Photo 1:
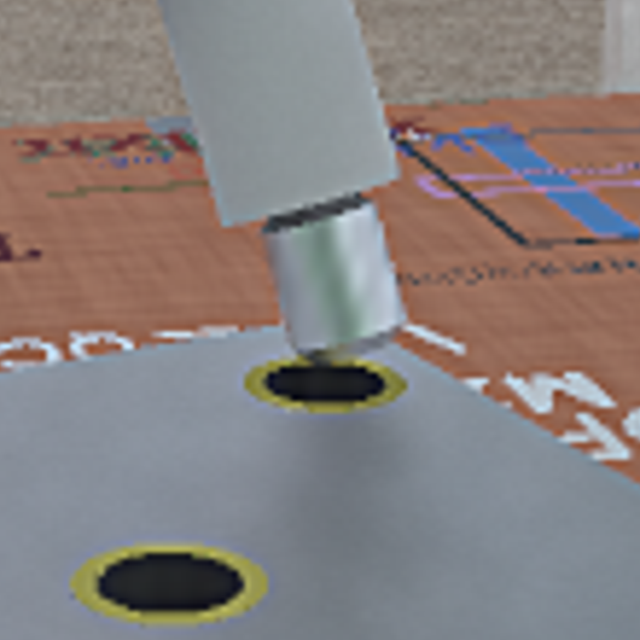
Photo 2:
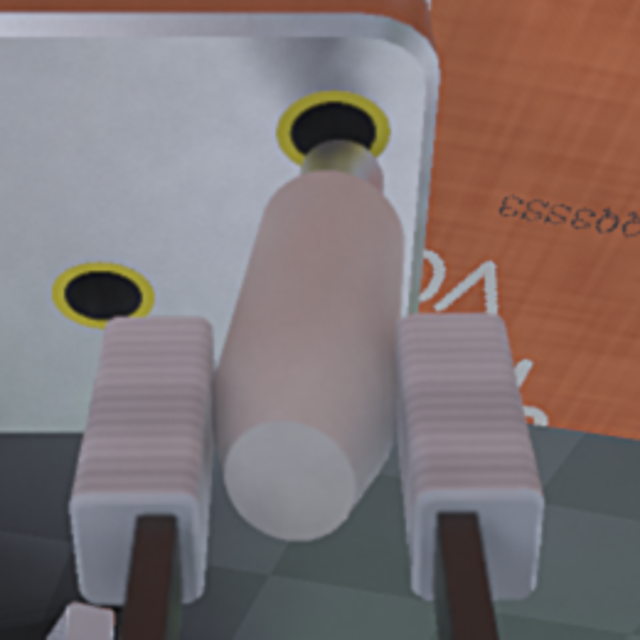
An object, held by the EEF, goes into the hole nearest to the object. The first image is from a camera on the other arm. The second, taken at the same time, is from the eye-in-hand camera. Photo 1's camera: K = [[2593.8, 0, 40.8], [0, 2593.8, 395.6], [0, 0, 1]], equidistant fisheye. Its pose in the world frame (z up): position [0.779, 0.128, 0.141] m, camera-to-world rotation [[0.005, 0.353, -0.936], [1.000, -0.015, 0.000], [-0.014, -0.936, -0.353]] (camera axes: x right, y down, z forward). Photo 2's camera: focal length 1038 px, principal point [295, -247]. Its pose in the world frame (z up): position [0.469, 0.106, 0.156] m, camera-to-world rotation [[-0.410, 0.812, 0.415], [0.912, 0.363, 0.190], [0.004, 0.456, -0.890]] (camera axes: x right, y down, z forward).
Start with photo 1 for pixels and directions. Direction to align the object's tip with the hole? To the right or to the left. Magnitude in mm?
left, 2.5 mm
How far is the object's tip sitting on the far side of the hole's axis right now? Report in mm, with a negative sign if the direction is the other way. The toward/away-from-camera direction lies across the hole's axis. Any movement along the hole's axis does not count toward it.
-2.0
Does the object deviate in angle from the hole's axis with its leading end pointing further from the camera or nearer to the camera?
nearer
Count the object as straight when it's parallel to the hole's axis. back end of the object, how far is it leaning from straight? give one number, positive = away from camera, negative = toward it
+13°
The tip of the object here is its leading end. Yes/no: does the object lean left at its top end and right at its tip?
yes
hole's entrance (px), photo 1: [324, 383]
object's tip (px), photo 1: [354, 352]
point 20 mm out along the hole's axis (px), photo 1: [329, 169]
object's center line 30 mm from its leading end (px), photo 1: [261, 26]
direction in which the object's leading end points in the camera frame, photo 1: [0.28, 0.96, 0.10]
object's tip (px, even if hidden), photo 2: [342, 174]
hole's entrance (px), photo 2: [333, 133]
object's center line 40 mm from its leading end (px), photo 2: [301, 412]
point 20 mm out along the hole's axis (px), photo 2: [339, 274]
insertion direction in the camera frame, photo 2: [0.00, -0.46, 0.89]
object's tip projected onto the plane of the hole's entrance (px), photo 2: [341, 150]
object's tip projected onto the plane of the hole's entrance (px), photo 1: [352, 392]
